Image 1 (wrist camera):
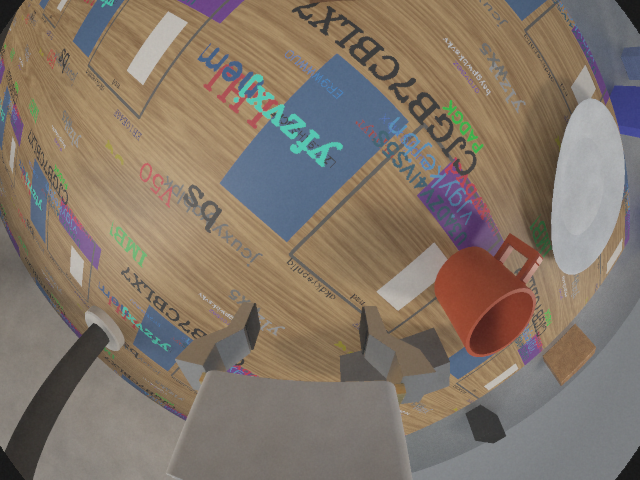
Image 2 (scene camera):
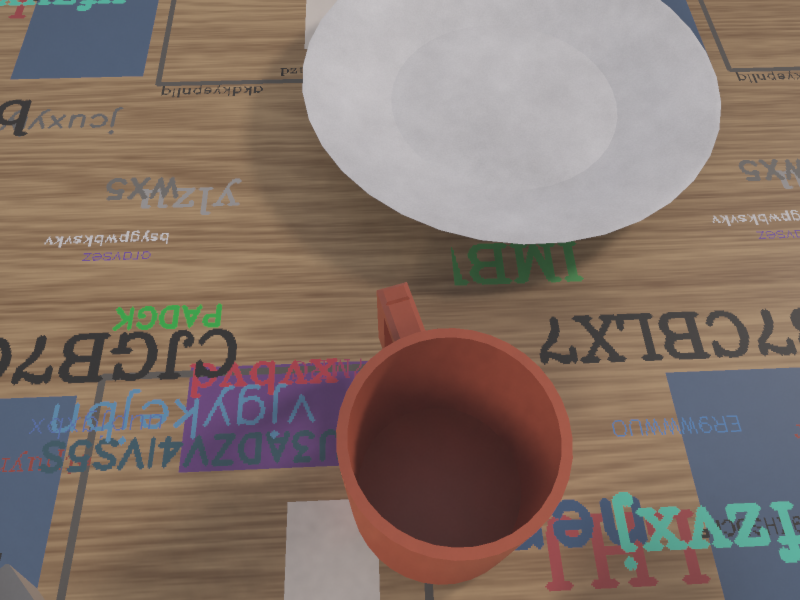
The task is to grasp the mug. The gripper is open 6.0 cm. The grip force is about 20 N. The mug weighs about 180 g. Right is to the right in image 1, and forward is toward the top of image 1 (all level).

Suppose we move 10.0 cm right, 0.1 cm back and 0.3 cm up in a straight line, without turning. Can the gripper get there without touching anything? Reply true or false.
true
